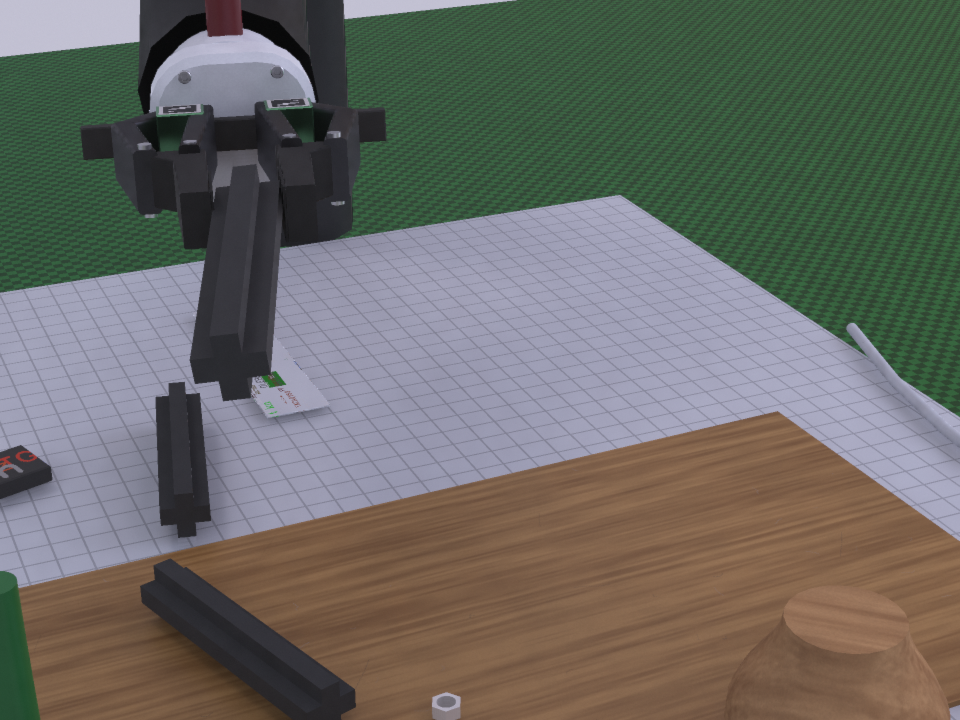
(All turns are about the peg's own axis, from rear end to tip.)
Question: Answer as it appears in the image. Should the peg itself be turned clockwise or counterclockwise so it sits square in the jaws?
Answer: clockwise

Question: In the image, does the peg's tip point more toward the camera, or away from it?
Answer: toward

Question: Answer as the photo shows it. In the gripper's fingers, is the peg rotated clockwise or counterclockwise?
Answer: counterclockwise

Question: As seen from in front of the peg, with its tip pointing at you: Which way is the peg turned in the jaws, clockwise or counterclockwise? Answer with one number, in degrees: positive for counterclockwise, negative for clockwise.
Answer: 6
